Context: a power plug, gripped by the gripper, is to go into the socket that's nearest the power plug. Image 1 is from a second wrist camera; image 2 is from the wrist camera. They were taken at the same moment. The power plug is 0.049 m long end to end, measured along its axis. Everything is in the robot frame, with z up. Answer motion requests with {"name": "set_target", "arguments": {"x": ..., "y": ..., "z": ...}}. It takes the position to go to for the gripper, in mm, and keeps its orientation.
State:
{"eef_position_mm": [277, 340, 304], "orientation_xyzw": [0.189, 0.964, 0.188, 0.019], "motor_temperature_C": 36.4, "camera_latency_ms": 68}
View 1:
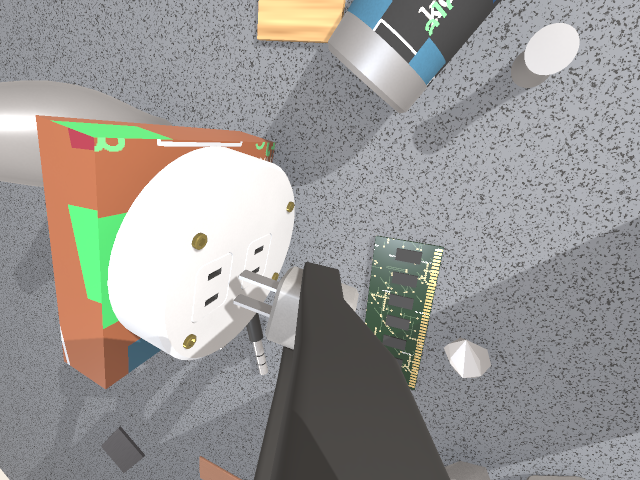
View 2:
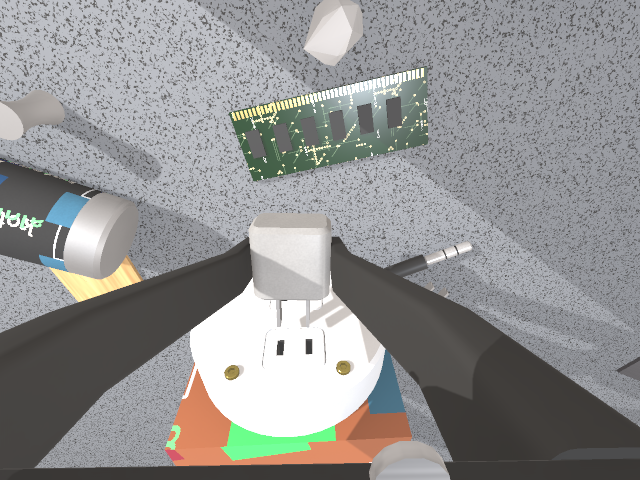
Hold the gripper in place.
{"name": "set_target", "arguments": {"x": 277, "y": 340, "z": 304}}
